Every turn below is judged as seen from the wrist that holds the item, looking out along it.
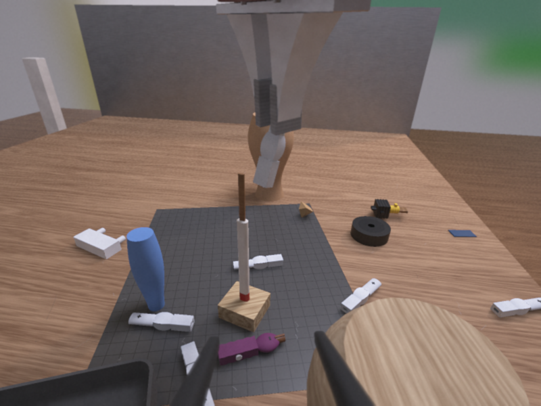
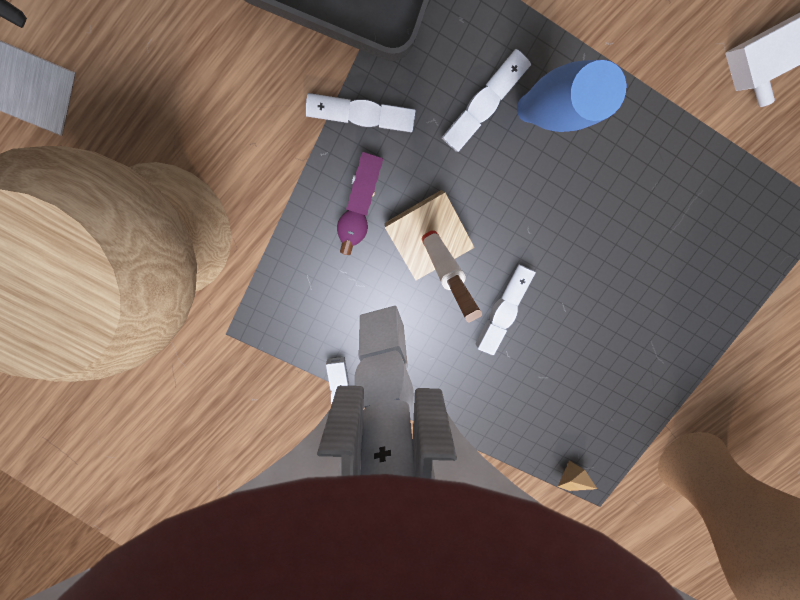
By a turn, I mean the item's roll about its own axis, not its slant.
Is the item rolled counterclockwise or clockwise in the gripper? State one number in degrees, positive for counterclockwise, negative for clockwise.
18
